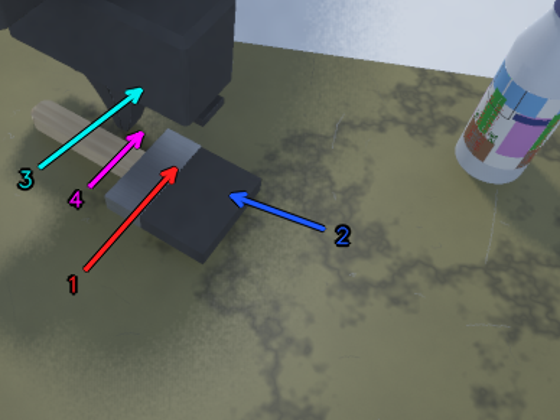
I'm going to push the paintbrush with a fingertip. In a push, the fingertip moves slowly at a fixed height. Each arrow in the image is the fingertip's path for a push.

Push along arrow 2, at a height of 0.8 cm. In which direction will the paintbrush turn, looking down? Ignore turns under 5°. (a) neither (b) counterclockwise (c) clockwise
a
